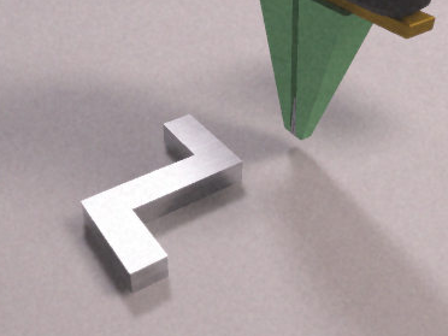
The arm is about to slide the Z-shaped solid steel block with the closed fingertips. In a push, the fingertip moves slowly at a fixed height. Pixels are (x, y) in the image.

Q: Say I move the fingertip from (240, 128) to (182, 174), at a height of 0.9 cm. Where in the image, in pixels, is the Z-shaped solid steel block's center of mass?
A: (165, 190)

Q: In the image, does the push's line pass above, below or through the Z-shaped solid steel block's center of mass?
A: Through it

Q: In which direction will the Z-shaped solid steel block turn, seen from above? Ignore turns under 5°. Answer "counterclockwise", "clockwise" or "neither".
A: neither
